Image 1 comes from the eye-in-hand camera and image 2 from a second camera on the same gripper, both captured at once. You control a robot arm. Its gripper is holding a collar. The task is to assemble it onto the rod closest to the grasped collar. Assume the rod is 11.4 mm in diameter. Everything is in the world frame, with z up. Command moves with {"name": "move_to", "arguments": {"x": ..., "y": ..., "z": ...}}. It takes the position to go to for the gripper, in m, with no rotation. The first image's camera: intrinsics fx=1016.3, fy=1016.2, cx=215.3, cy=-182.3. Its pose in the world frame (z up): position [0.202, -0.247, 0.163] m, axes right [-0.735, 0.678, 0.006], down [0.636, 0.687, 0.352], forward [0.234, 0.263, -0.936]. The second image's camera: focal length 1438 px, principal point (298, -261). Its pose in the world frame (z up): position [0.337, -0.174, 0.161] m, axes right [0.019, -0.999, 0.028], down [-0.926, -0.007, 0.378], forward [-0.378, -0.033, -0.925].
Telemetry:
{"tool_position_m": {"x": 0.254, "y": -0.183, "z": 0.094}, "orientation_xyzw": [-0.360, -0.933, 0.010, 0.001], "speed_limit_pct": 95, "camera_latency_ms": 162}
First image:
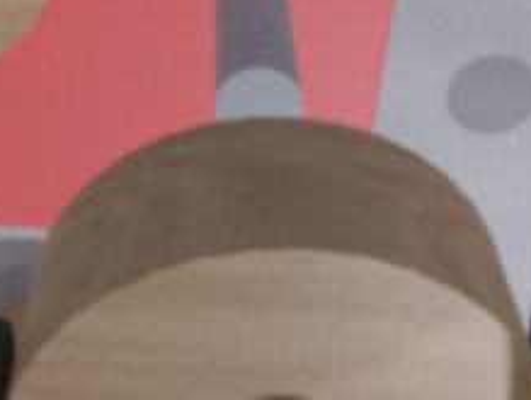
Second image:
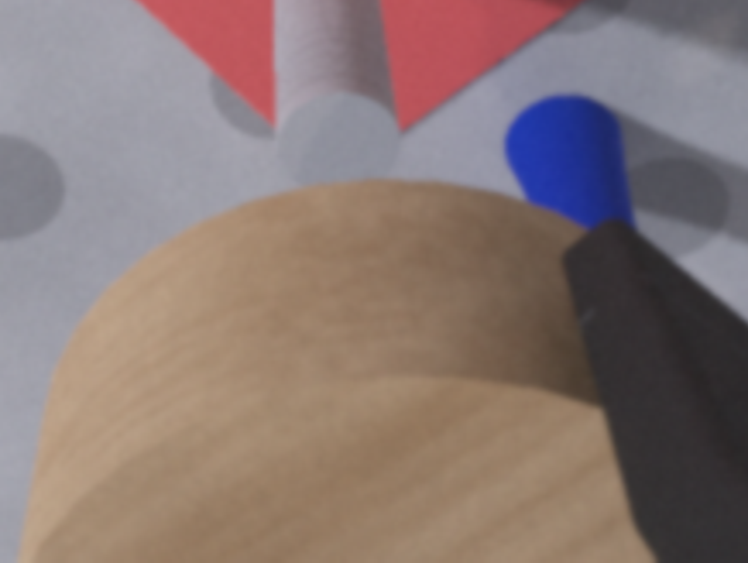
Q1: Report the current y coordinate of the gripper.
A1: -0.183 m

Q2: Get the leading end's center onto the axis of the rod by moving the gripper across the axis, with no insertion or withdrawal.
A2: {"name": "move_to", "arguments": {"x": 0.254, "y": -0.182, "z": 0.094}}

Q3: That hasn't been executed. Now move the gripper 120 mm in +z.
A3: {"name": "move_to", "arguments": {"x": 0.254, "y": -0.183, "z": 0.214}}
